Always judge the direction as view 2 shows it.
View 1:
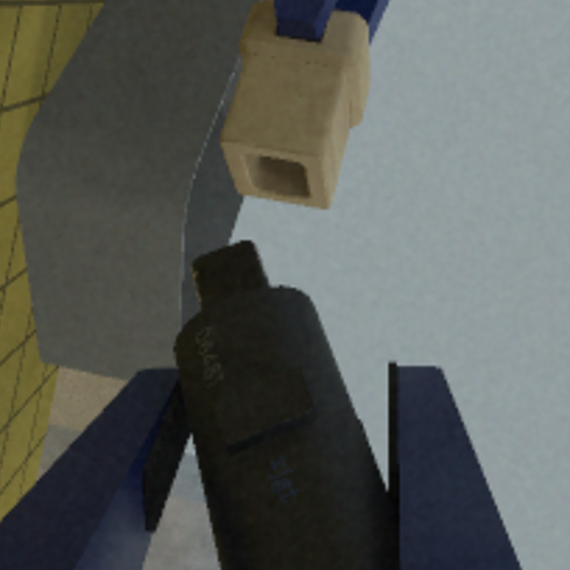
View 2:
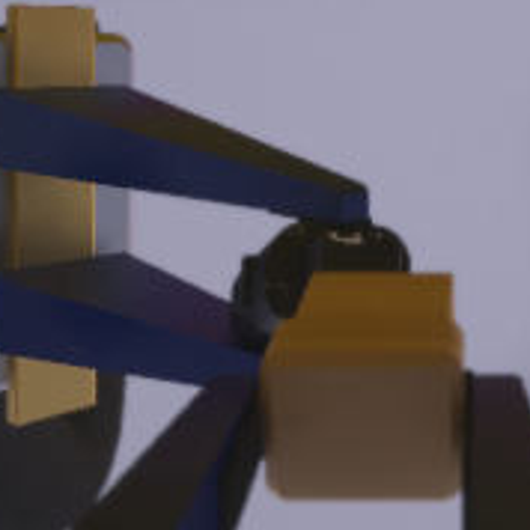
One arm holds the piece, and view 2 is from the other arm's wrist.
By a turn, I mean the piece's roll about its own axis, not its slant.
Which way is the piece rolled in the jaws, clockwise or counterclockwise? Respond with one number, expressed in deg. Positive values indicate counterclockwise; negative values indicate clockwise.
-8

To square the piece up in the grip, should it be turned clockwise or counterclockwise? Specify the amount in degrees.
counterclockwise, 8°
